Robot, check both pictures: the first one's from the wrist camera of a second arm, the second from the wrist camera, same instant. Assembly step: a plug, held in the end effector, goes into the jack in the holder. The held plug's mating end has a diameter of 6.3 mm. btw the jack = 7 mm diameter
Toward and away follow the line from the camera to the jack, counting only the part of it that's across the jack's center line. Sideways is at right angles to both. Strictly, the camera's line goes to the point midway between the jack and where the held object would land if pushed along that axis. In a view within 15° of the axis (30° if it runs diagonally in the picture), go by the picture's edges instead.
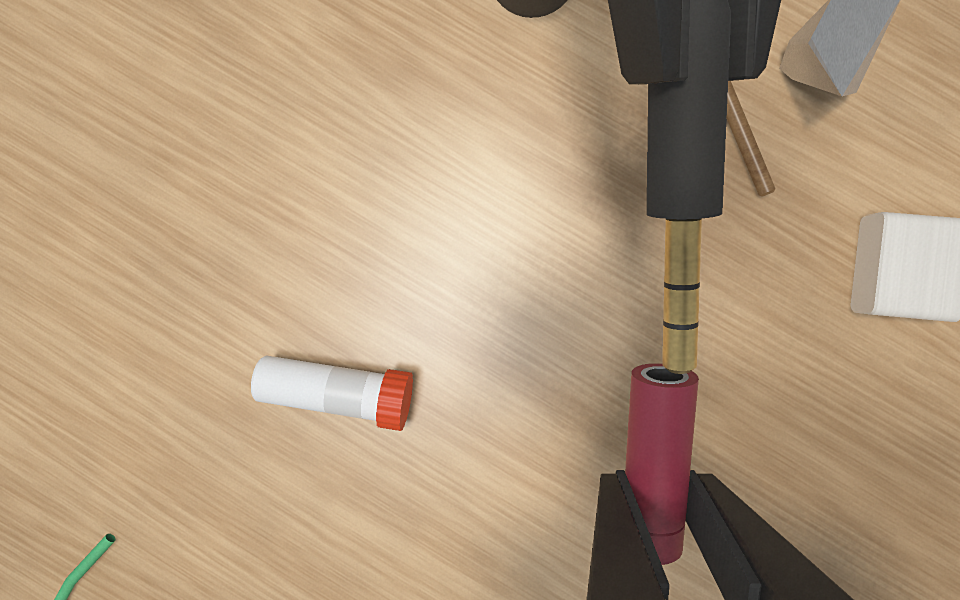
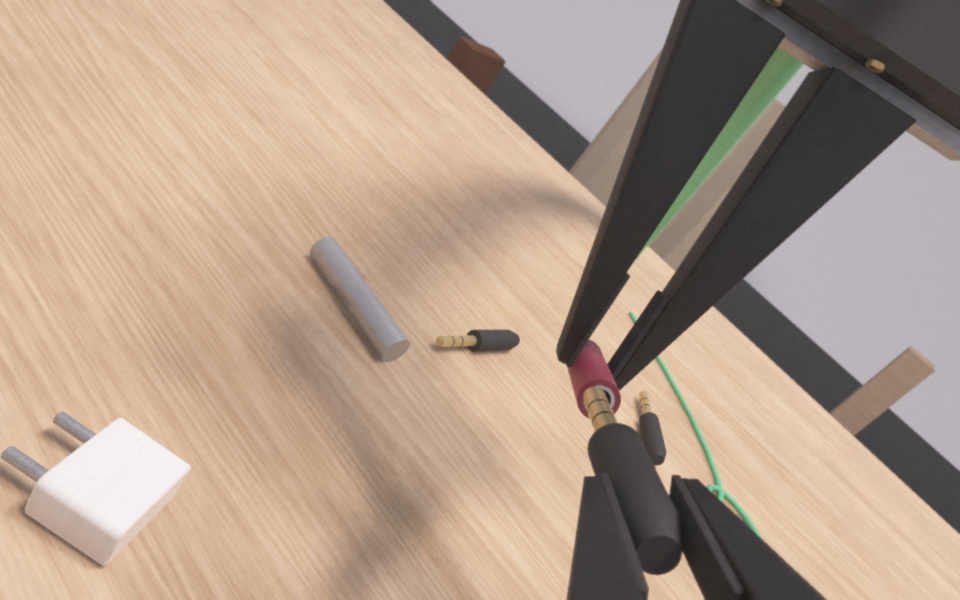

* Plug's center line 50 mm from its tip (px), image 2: (633, 494)
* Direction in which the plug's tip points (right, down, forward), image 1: [0.05, 0.96, 0.26]
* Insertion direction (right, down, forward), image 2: [0.03, -0.25, 0.97]
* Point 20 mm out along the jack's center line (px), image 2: (609, 430)
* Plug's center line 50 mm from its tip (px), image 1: (687, 98)
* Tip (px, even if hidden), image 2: (593, 395)
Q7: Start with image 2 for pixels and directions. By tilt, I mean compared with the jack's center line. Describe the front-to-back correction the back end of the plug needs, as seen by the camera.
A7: Leaning toward the camera
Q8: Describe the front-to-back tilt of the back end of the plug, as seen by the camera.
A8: Leaning away from the camera
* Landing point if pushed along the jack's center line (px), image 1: (678, 376)
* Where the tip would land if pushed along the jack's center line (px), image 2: (592, 393)
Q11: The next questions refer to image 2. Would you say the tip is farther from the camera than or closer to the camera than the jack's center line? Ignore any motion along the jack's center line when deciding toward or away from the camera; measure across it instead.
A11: Closer
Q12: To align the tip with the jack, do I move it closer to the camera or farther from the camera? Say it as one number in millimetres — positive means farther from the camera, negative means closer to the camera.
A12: 2.4
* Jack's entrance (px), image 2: (598, 400)
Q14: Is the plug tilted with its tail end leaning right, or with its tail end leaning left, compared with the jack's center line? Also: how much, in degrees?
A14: Right, 1°
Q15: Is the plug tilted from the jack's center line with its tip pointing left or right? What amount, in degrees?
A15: Left, 1°
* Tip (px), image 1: (679, 369)
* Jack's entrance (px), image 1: (664, 374)
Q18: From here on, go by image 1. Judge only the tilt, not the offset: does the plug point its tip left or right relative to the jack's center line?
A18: Right
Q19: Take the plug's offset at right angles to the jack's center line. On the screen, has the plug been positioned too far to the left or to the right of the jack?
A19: It has been positioned too far to the right.
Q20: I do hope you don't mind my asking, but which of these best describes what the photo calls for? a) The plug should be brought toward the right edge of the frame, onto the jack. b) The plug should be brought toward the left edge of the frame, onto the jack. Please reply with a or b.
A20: b
